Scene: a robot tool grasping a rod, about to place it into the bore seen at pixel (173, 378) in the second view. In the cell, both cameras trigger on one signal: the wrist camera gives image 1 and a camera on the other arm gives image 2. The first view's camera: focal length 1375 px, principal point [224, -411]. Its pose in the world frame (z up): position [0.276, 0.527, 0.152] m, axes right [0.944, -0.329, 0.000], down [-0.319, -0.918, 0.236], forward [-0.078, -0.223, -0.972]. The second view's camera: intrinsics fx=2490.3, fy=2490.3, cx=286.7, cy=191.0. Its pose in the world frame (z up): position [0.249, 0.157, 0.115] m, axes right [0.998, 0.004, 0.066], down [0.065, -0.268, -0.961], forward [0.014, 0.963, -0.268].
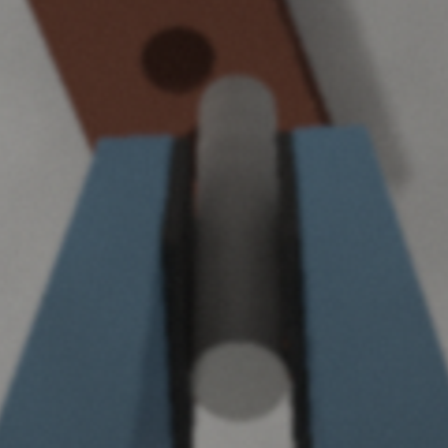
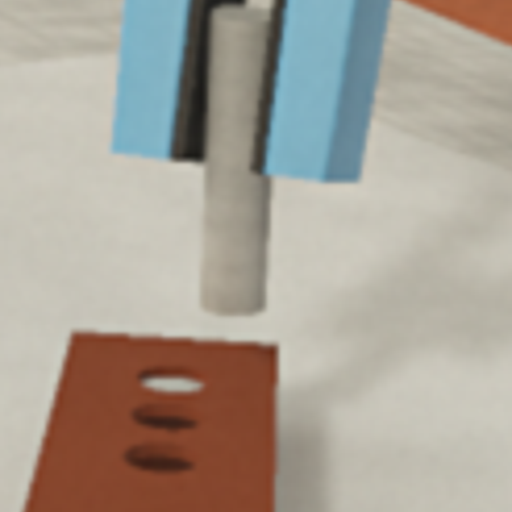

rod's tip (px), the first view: [237, 108]
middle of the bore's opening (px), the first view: [178, 60]
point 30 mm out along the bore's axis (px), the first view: [168, 242]
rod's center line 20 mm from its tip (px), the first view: [238, 242]
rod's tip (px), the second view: [232, 305]
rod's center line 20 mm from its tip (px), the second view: [240, 146]
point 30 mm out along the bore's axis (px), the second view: [187, 140]
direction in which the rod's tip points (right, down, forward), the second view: [-0.05, 0.95, 0.29]
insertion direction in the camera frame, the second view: [-0.07, 0.96, 0.27]
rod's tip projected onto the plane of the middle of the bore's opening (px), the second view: [227, 385]
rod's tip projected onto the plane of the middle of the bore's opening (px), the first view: [236, 54]
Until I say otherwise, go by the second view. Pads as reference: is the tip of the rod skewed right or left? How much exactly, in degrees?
0.4° right
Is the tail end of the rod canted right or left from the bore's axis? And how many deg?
0.9° left
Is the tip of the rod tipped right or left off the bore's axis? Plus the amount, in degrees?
0.9° right
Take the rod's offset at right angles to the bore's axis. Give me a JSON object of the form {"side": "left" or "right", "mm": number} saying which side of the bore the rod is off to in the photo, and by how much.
{"side": "right", "mm": 6.6}
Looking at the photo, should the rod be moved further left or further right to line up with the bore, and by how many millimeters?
Further left, 6.6 mm
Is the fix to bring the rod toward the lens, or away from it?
Away from the lens, 1.5 mm.
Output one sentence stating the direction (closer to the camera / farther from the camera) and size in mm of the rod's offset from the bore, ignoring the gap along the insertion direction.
The rod is 1.5 mm closer to the camera.
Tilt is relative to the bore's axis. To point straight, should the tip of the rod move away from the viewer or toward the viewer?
toward
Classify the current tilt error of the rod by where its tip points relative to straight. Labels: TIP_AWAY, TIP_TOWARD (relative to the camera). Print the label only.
TIP_AWAY
